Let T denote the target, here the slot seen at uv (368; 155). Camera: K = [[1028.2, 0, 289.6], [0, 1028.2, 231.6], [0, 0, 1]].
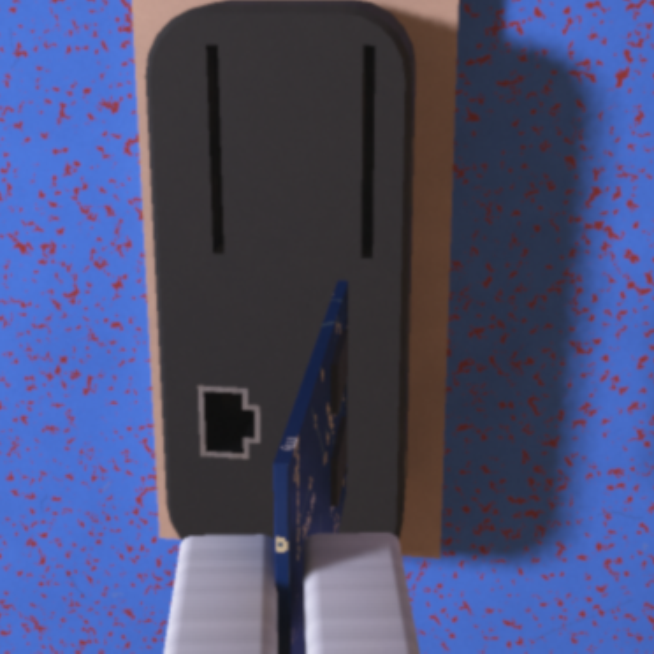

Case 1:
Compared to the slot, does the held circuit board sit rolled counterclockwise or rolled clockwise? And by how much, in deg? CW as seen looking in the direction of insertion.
0°
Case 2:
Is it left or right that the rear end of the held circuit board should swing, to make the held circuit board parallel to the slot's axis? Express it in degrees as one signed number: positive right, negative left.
0
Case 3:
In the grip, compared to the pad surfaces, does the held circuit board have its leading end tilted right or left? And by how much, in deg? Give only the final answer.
9° right
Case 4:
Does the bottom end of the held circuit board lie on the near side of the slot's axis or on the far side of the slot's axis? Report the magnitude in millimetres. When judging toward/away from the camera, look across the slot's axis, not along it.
33.5 mm to the far side
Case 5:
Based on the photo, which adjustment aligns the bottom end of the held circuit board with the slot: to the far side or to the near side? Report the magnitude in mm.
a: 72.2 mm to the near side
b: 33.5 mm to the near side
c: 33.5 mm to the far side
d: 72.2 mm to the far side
b
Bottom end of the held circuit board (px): [342, 387]
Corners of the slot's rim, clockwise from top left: [362, 45], [375, 45], [372, 258], [361, 258]
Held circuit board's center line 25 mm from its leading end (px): [323, 461]
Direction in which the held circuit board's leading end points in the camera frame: [0.15, -0.26, 0.95]
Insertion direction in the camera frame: [0.15, -0.27, 0.95]
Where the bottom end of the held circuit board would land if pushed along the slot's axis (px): [353, 342]
